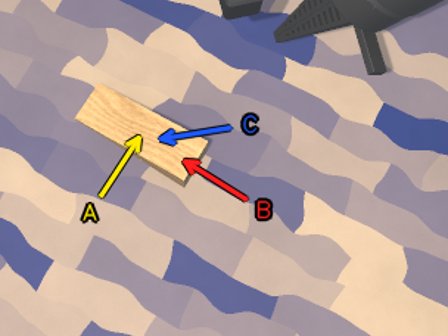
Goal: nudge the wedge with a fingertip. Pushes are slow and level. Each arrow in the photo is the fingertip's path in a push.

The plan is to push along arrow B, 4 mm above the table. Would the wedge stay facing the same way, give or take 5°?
Yes.
